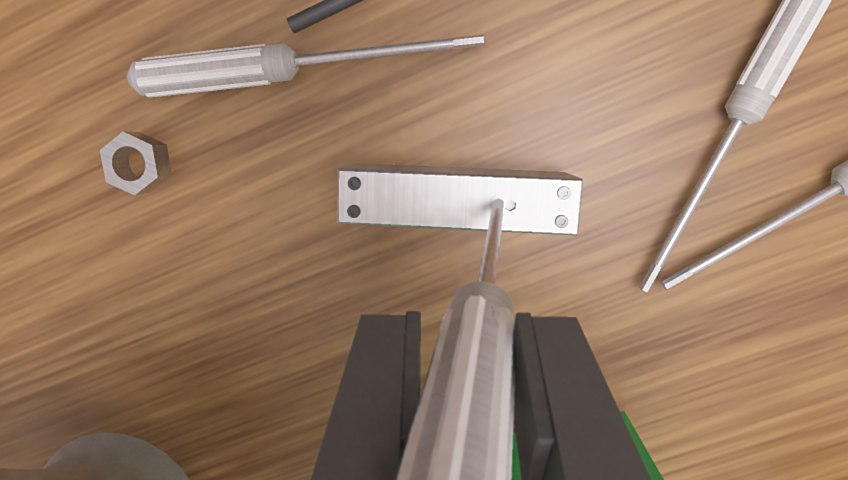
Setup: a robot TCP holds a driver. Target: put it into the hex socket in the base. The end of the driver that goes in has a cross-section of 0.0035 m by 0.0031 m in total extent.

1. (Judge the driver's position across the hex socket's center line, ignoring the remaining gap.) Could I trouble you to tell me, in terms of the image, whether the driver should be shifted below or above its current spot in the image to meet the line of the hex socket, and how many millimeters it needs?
Below, 1 mm
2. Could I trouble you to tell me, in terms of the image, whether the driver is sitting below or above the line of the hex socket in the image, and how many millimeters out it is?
Above, 1 mm
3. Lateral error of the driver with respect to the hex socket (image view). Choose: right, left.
Left
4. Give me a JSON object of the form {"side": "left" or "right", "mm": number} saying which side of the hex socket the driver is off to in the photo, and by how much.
{"side": "left", "mm": 4}
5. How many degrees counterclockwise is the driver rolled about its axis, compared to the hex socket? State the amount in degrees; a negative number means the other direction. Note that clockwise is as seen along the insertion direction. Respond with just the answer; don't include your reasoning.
1
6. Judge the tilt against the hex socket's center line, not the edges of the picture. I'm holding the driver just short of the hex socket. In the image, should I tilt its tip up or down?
Down
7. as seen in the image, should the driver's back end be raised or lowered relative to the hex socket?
it should be raised.
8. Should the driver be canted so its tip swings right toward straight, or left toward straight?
Left
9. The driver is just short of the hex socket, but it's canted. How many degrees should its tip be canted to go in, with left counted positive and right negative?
+6°
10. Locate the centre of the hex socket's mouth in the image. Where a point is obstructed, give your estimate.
(510, 205)
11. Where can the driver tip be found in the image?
(498, 203)
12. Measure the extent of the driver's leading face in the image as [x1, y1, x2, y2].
[493, 197, 504, 208]
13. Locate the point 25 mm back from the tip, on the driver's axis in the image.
(494, 233)
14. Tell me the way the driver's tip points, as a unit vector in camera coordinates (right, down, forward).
[0.17, -0.36, 0.92]
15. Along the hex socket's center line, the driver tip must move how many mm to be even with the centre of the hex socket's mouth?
Hard to tell when looking along the axis: about 0 to 7 mm. A side view would help.
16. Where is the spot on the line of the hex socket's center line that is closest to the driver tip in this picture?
(511, 206)
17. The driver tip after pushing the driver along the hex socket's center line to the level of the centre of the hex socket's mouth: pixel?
(498, 202)
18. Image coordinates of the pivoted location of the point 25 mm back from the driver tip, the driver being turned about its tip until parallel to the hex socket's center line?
(504, 215)
